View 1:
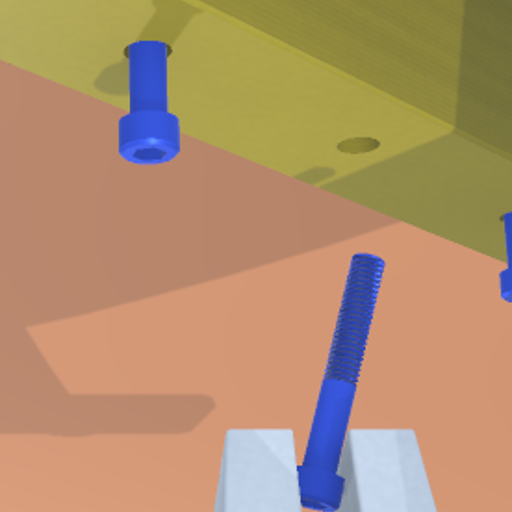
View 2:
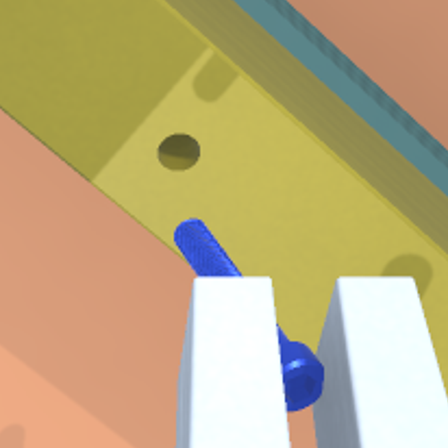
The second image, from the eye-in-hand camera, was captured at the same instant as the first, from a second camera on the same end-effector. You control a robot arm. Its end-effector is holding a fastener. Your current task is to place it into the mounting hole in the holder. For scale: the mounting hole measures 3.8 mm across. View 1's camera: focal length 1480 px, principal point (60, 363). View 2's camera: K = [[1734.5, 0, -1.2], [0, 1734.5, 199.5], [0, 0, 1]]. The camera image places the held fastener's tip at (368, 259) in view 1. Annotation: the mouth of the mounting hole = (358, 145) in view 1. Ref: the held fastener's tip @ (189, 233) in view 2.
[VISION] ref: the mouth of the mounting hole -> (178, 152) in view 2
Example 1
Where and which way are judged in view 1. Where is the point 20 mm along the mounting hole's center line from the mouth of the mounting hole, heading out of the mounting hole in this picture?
(370, 362)
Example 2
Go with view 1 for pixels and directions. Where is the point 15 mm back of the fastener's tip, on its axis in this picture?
(330, 422)
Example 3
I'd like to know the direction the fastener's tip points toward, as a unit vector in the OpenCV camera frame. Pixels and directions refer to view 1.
[0.27, -0.93, 0.24]
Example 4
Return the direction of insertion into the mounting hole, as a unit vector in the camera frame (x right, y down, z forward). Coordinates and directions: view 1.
[0.00, -0.97, 0.25]
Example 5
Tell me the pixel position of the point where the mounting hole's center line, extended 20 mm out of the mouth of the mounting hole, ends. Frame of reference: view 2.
(201, 275)
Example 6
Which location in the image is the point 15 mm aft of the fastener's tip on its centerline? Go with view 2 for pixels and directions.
(260, 333)
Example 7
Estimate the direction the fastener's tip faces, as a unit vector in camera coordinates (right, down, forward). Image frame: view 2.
[-0.27, -0.49, 0.83]
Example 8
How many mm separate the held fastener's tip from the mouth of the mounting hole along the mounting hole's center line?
11 mm
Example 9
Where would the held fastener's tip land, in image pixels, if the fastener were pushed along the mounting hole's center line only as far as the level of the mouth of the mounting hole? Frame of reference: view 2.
(177, 167)
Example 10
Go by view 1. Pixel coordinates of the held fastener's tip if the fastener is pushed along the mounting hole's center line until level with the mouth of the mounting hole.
(362, 138)
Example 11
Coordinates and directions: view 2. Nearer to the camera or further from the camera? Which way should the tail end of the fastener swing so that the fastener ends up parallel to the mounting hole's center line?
nearer
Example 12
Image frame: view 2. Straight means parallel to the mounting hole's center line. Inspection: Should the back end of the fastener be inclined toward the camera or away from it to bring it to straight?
The back end should be inclined 3° toward the camera.
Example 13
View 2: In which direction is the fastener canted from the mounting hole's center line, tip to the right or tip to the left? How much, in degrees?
left, 15 degrees
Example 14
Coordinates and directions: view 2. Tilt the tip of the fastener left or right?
Right
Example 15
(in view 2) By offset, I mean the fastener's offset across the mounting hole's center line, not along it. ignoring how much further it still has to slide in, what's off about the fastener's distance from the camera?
it's too far
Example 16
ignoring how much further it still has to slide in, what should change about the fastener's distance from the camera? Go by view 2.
make it closer
